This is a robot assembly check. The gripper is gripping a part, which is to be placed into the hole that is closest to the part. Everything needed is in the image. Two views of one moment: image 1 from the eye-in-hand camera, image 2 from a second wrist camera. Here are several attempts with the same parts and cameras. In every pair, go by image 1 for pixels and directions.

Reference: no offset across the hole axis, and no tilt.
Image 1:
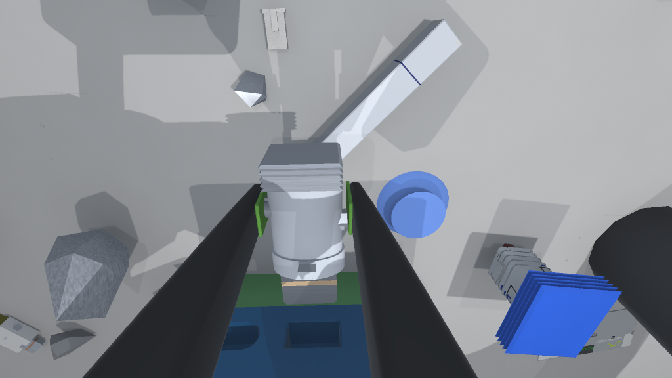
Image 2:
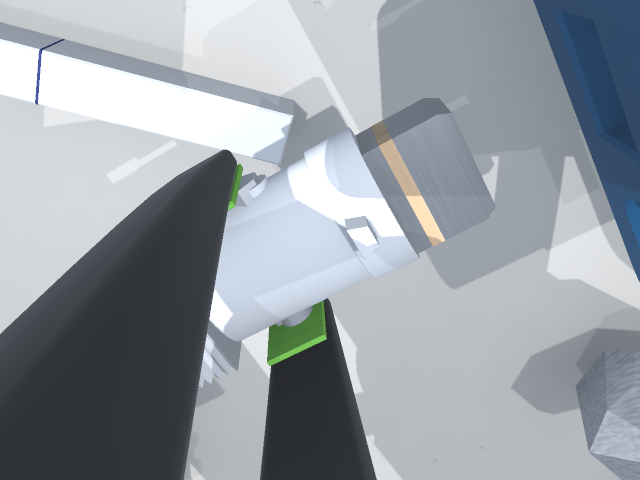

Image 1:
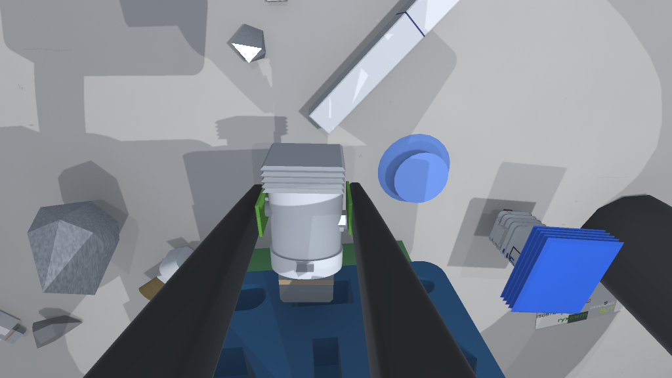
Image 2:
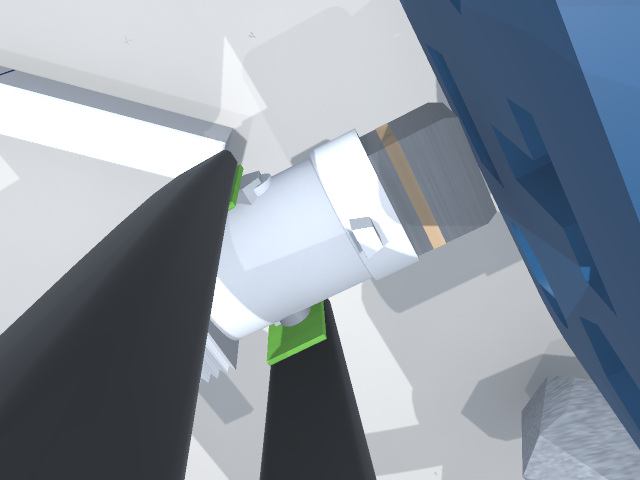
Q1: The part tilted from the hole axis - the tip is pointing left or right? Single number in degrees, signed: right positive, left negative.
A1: -2.1
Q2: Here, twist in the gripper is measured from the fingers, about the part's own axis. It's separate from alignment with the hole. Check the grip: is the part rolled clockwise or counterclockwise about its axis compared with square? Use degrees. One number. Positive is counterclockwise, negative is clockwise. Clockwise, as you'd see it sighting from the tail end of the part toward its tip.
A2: 0.0
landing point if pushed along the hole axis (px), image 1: (307,297)

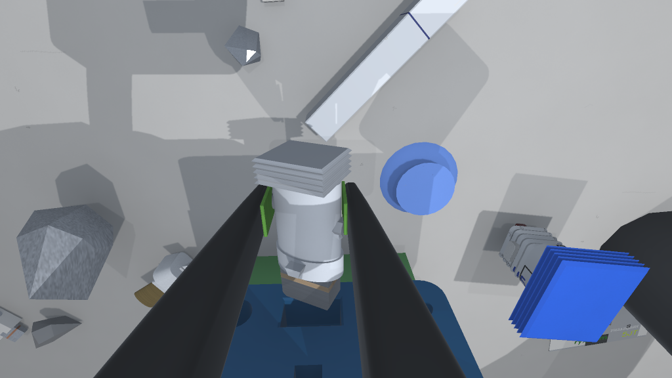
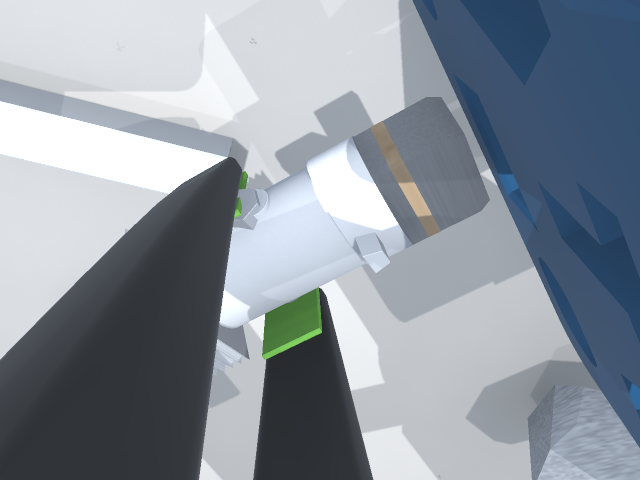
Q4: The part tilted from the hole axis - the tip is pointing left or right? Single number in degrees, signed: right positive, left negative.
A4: 0.0
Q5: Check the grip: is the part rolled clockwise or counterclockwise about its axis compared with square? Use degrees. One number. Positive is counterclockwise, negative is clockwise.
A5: -26.1
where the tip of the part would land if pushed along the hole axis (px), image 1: (312,300)

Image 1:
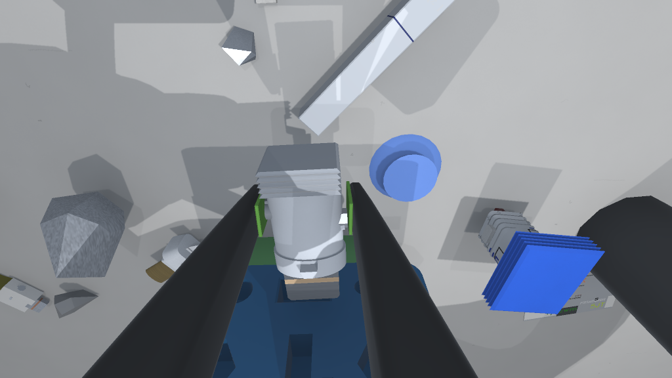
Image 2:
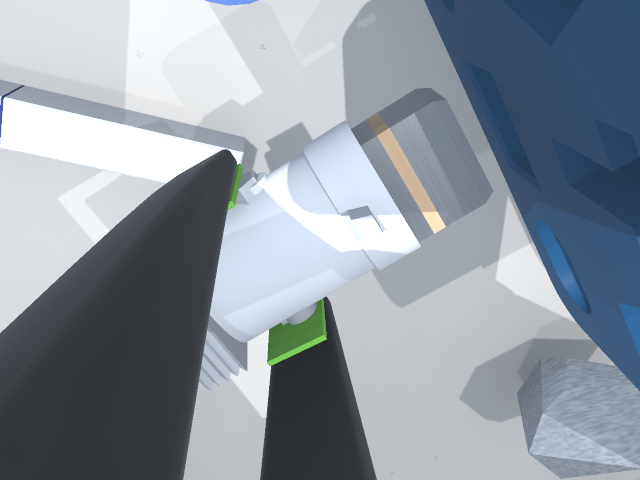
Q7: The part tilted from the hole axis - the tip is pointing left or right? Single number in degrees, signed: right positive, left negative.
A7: 1.8
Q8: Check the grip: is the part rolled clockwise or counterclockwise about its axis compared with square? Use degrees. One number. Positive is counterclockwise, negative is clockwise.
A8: 0.0
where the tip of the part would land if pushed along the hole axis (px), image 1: (315,304)

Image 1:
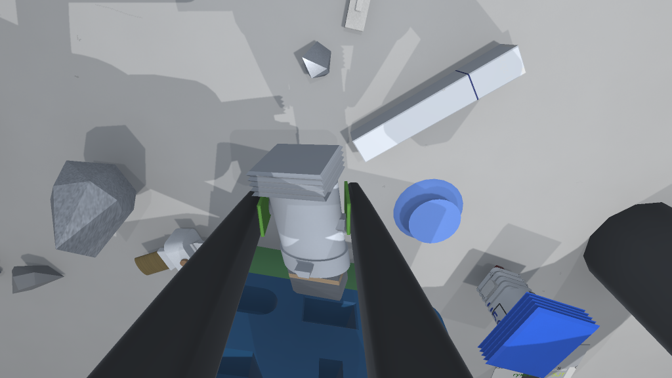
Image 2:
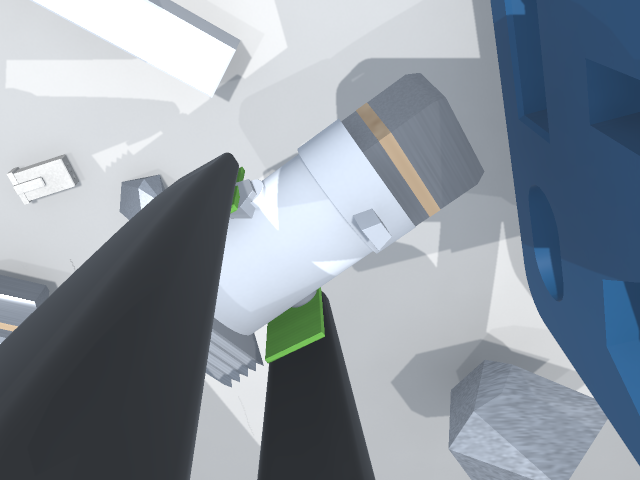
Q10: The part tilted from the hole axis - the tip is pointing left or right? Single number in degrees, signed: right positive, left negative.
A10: 18.3
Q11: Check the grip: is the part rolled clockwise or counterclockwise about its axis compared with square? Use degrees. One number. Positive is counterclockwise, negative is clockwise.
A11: -18.2
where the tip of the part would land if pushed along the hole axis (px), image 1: (314,310)
